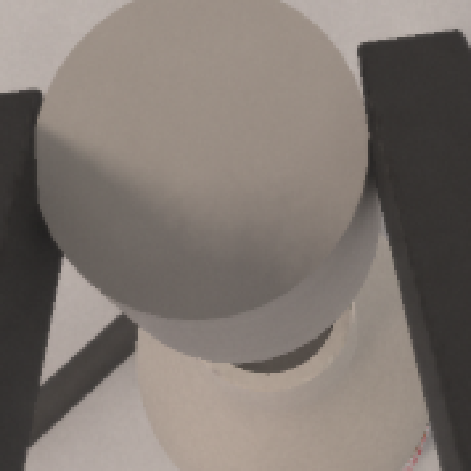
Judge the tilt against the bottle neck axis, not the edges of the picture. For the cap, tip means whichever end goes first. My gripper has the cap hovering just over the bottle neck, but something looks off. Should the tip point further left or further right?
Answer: Further left.
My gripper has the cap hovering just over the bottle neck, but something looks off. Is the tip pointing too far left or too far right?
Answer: Too far right.
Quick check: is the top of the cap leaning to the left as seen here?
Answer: Yes.
